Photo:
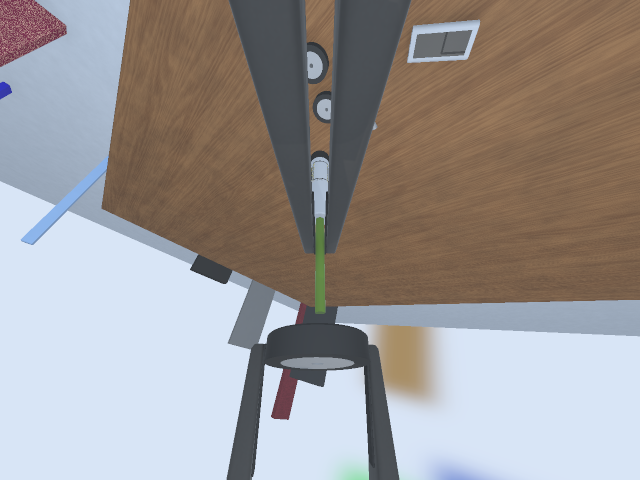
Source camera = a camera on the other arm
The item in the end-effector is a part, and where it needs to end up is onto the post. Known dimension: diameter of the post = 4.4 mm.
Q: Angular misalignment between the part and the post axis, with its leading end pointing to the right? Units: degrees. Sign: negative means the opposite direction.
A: 0
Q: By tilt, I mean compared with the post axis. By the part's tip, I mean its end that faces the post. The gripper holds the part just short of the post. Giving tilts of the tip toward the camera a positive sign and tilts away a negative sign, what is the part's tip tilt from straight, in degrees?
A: -5°
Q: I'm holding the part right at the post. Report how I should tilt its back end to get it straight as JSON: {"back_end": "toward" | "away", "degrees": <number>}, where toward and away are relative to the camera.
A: {"back_end": "away", "degrees": 5}
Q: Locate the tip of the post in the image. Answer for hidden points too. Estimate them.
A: (320, 312)
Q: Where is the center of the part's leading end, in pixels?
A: (317, 337)
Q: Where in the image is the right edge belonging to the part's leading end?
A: (366, 337)
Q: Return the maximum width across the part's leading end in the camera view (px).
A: 99
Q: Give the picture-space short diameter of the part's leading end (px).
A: 25
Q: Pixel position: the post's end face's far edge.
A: (320, 314)
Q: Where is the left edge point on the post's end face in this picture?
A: (314, 312)
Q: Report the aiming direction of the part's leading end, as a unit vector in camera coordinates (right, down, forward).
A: [0.00, -0.80, 0.60]
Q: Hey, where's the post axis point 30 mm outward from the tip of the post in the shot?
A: (320, 401)
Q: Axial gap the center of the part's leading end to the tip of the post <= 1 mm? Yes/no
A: no
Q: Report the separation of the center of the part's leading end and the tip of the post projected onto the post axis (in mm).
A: 8.9
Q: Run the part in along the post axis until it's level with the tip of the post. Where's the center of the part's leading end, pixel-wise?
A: (317, 314)
